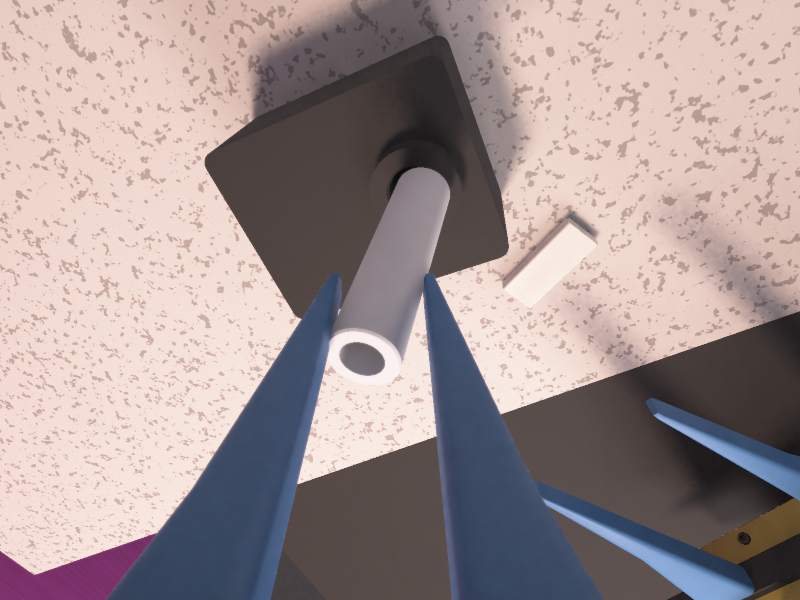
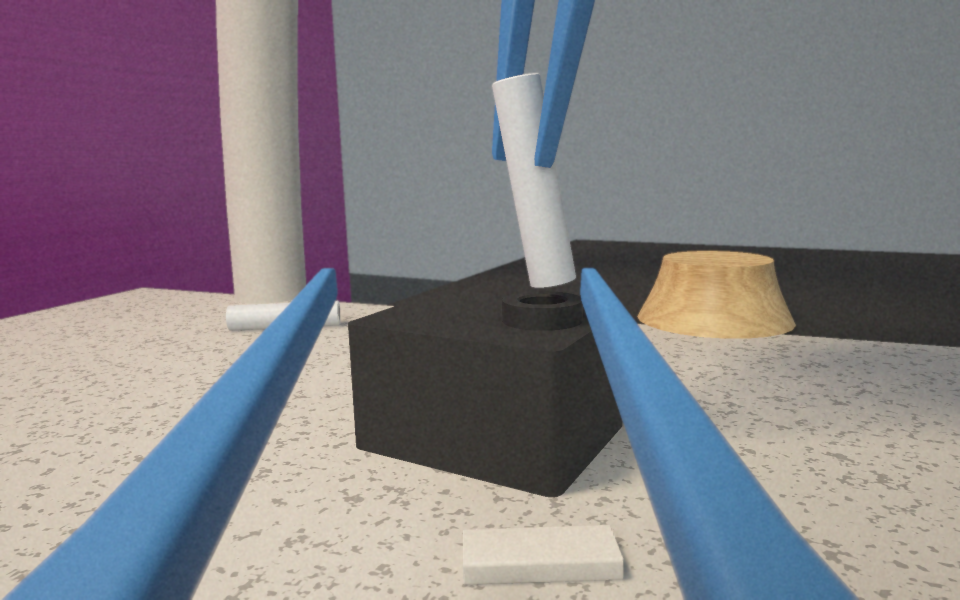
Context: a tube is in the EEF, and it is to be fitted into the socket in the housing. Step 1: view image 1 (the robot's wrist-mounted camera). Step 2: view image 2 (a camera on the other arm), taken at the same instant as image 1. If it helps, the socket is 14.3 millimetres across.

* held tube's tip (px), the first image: x=423, y=192
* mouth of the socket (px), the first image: x=415, y=193
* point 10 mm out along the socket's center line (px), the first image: x=412, y=207
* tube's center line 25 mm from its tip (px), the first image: x=403, y=247
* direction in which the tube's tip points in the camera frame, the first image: [0.21, -0.63, 0.75]
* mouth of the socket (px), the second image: x=542, y=299
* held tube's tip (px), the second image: x=553, y=281
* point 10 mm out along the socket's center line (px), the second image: x=542, y=267
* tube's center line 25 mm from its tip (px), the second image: x=538, y=200
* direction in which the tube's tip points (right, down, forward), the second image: [0.20, 0.96, 0.21]
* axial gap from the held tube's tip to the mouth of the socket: 5.7 mm
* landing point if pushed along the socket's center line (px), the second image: x=553, y=299
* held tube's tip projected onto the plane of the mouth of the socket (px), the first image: x=424, y=185
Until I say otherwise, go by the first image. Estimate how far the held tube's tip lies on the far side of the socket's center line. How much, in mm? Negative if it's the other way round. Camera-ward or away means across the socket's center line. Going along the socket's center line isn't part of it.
-2.7
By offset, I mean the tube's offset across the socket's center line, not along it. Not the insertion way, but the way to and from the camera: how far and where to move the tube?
2.7 mm farther from the camera
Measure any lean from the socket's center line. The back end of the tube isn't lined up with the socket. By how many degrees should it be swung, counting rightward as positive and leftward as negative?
+5°
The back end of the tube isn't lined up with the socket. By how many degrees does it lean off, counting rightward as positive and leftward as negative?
-5°
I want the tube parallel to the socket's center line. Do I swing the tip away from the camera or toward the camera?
away
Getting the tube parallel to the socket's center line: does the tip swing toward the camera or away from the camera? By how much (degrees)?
9° away
